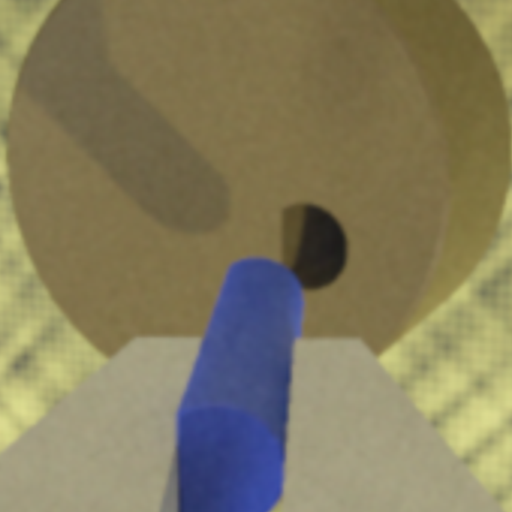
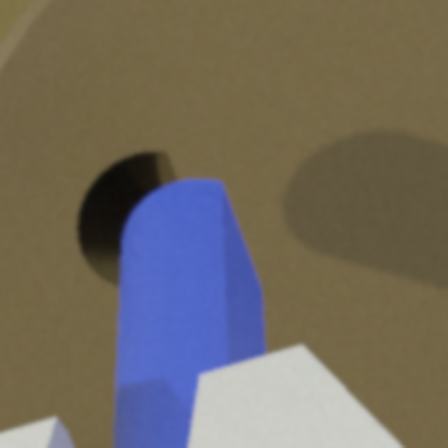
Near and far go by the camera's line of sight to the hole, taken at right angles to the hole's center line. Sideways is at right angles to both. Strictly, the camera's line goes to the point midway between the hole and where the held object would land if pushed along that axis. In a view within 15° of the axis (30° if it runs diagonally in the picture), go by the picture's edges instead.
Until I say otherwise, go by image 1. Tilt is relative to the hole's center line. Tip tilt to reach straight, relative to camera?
17° toward the camera.
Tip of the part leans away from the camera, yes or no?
Yes
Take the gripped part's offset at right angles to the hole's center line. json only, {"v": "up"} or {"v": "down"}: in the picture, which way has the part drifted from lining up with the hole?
{"v": "down"}
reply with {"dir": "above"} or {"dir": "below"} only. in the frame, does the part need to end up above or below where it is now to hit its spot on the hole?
{"dir": "above"}
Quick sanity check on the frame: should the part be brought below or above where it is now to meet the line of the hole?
Above
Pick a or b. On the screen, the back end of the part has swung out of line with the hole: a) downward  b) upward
a
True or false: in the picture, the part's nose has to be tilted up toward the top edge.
False
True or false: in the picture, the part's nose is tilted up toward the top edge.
True
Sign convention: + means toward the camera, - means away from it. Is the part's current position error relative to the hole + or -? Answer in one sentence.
The error is -.
